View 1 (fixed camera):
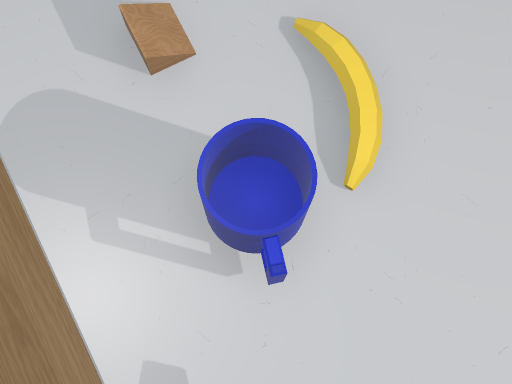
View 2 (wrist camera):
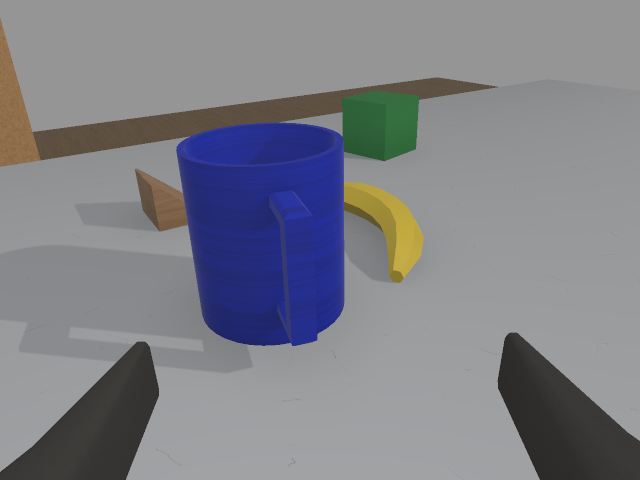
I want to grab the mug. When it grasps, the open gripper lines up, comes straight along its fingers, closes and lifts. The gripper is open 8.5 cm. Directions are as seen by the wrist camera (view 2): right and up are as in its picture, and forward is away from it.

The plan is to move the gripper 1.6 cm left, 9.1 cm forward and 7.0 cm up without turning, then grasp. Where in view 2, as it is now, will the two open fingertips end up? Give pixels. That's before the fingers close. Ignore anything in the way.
[187, 150] and [386, 145]

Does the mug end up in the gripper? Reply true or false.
false

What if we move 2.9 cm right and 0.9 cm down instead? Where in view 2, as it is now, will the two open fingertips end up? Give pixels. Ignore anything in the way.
[270, 405] and [618, 397]

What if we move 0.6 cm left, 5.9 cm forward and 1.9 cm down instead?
[191, 378] and [425, 373]

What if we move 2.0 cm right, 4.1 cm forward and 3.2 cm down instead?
[257, 434] and [517, 428]
